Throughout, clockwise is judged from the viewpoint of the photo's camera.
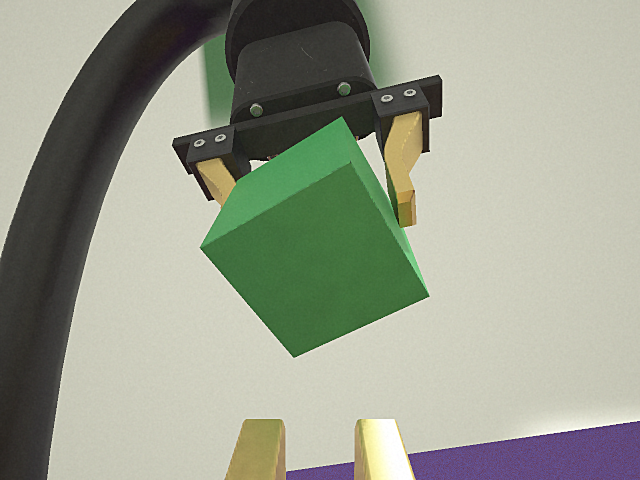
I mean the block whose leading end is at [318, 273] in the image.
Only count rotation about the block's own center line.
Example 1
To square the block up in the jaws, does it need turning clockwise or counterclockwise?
Clockwise

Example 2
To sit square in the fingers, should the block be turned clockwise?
Yes

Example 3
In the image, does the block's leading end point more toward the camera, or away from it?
Toward
